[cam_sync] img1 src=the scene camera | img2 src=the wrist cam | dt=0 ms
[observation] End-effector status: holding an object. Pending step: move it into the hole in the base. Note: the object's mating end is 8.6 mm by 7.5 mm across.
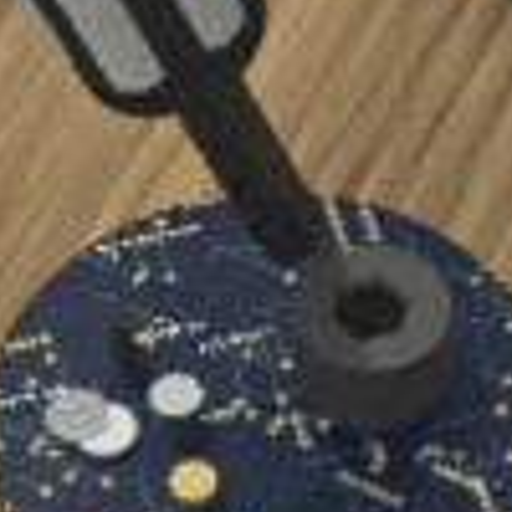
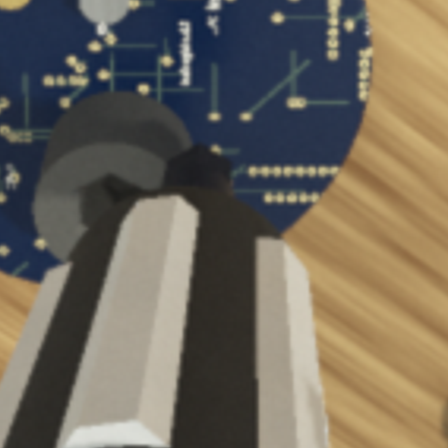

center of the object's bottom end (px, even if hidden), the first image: [294, 237]
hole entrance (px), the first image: [371, 306]
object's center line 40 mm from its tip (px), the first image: [174, 39]
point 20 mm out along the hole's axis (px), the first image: [370, 195]
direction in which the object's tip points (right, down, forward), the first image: [0.27, 0.53, 0.80]
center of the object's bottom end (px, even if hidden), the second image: [199, 178]
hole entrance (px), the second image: [111, 211]
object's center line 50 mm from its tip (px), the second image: [175, 359]
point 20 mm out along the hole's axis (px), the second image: [93, 329]
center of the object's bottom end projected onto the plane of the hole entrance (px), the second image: [200, 165]
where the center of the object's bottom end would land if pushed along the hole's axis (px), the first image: [294, 251]
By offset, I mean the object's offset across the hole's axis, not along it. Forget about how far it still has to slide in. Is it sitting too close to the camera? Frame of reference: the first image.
No
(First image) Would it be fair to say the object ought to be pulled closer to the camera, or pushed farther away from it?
pulled
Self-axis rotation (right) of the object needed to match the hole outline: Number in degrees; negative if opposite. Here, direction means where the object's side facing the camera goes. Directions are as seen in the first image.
0
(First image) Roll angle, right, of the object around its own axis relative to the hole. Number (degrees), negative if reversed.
0
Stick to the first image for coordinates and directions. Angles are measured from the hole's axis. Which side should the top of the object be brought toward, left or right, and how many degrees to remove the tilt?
Right, 18°
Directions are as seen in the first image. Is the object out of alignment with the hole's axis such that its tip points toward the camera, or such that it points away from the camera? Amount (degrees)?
away, 5°
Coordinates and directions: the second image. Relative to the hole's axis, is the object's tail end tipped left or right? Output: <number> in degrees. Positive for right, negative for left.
-2
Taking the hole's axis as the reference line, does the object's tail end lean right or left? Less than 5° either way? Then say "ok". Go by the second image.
ok
